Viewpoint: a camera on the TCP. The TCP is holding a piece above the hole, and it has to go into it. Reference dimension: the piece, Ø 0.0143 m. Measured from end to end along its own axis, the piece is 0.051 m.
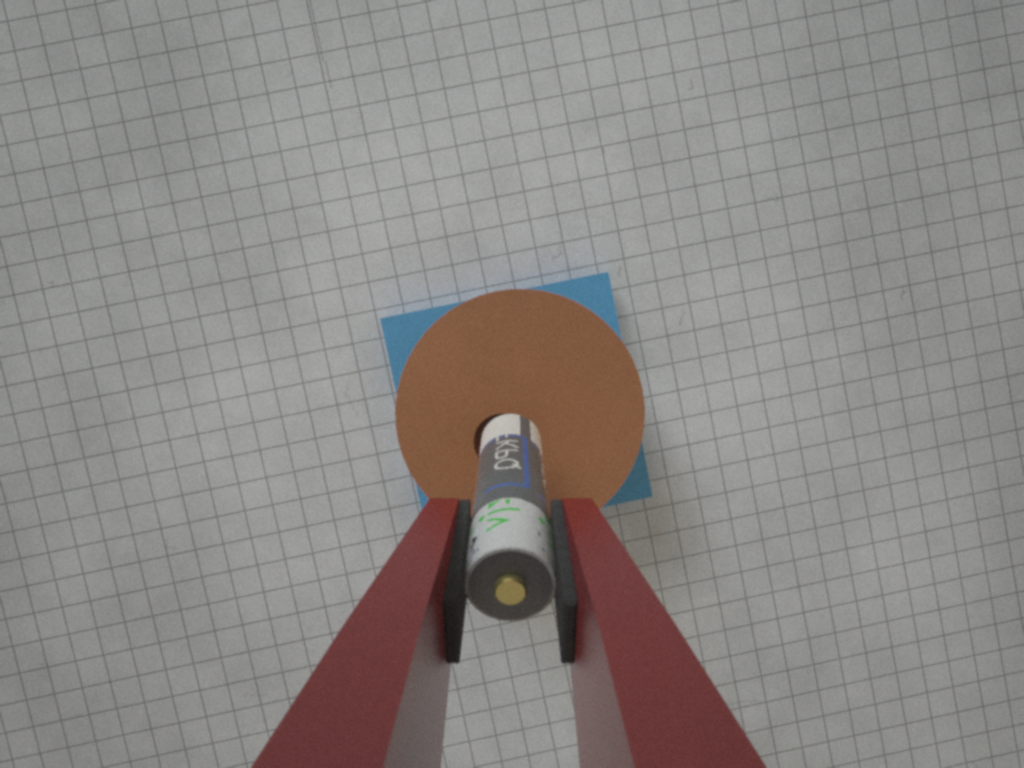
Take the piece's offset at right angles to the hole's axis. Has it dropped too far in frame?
No

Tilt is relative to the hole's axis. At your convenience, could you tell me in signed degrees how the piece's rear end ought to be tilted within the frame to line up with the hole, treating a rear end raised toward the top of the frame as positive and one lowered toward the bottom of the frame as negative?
+18°

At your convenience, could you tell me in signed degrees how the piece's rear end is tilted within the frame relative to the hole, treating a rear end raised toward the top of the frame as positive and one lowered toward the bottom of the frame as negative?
-18°

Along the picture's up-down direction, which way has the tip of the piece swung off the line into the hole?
Upward

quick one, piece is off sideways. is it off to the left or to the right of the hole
to the right

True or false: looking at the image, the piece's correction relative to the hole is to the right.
False

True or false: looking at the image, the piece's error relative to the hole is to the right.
True
